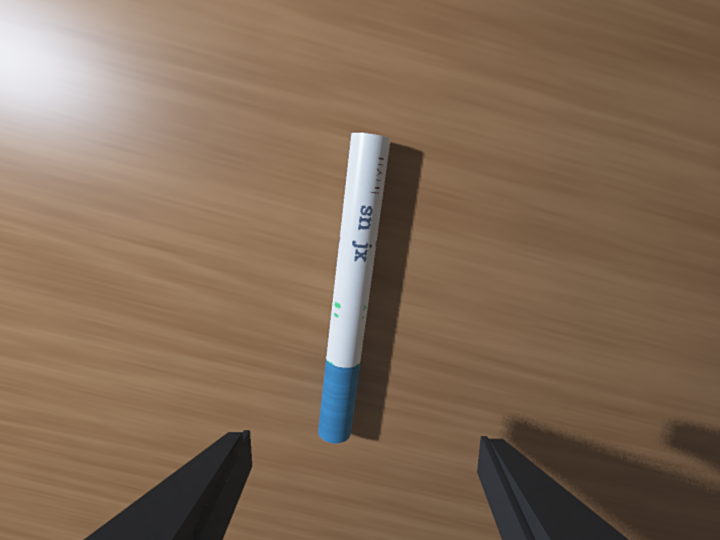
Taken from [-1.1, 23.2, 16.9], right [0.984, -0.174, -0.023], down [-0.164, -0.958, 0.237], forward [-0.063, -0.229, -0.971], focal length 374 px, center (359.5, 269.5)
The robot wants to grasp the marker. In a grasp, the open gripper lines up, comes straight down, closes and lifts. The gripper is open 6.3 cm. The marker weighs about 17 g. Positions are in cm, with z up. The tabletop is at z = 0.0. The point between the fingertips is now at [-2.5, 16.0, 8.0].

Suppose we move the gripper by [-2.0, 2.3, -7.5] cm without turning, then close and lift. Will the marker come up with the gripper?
Yes.
